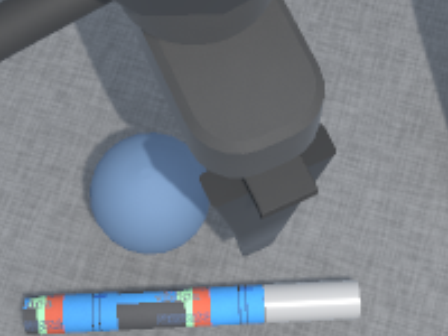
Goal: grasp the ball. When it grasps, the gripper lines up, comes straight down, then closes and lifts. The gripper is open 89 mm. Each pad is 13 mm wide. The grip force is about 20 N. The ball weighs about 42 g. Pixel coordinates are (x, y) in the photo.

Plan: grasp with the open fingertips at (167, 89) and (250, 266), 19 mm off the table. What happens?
It slips out as the fingers close.
